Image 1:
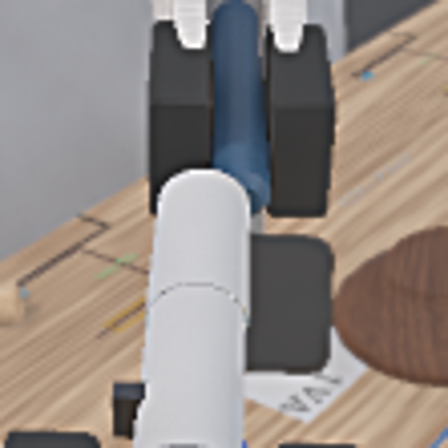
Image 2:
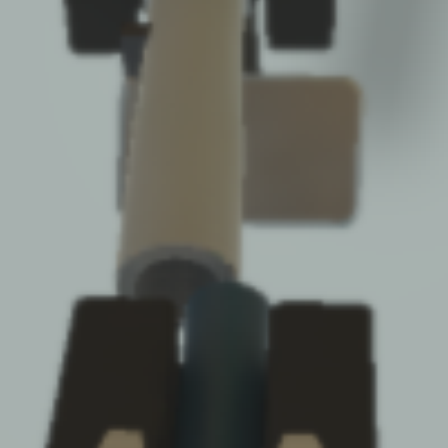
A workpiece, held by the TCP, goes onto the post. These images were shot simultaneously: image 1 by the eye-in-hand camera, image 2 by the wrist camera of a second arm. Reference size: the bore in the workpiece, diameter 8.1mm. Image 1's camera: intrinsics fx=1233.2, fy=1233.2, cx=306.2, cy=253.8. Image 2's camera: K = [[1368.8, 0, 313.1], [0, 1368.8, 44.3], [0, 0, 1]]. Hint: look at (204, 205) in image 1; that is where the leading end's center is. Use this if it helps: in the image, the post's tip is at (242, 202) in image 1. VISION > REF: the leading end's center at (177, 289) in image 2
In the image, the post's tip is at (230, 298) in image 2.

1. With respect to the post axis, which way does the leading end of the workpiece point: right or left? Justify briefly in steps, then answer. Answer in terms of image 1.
Leading end at (204, 205)
30 mm back along its center line: (193, 362)
If it were straight, that would be at (204, 365)
The difference has a component of 10.1 px left
At about 8.89 px/mm, that's 10.1 / 8.89 = 1.1 mm
Its tail end leans asin(1.1 / 30) = 2° that way, so its leading end points right
Final answer: Right

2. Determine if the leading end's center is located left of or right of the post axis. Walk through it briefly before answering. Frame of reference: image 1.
Leading end at (204, 205), post at (242, 202)
Gap along the axis ≈ 1.6 mm
Pushed straight on, it lands at (204, 198)
Its miss has a component of 38.0 px left
Scale that way ≈ 7.53 px/mm
Offset = 38.0 / 7.53 = 5.0 mm
Final answer: Left

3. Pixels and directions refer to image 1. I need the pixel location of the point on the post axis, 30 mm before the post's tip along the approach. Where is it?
(248, 359)

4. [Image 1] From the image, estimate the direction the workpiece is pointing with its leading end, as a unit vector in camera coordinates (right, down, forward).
[-0.03, -0.62, 0.78]

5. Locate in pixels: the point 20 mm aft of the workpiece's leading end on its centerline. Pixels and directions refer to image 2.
(186, 150)

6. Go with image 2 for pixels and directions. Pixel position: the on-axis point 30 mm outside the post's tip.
(245, 94)

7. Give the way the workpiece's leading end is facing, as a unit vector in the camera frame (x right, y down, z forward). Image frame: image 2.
[0.03, 0.59, -0.80]

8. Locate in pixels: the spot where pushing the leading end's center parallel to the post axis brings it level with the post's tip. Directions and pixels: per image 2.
(176, 301)

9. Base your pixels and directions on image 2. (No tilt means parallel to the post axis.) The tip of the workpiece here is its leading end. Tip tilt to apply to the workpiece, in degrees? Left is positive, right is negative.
+2°
